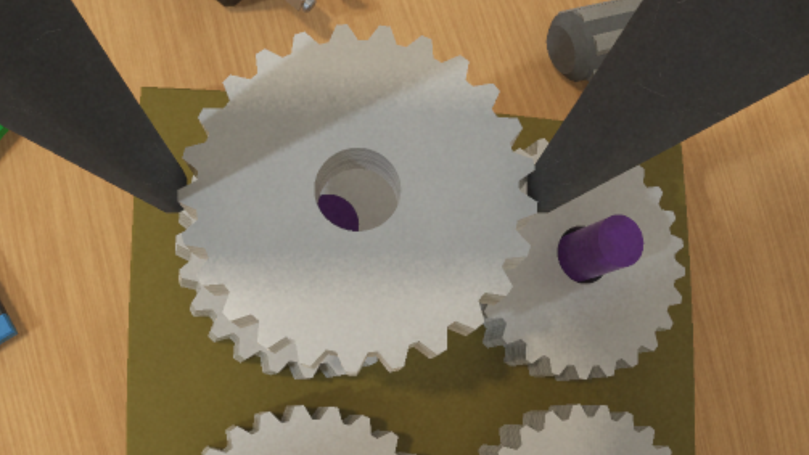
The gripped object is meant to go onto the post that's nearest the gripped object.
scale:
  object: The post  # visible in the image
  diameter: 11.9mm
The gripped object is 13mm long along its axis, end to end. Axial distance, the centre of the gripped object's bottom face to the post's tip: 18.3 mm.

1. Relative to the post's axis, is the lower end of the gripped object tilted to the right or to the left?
Right
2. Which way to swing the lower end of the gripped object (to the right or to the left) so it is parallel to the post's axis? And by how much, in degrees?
13 degrees left
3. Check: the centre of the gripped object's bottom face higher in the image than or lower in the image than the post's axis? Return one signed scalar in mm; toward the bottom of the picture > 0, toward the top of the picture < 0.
+0.9
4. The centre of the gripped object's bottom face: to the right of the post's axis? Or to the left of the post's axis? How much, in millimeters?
1.4 mm right
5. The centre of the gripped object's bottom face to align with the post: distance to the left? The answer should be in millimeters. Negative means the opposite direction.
+1.4
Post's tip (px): (329,223)
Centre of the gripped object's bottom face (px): (357,207)
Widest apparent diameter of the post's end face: 60 px
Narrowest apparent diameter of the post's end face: 57 px
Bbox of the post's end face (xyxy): [300, 194, 358, 252]
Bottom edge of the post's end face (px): (329,252)
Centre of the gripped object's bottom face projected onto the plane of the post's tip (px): (336,228)
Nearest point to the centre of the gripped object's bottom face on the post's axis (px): (349,201)
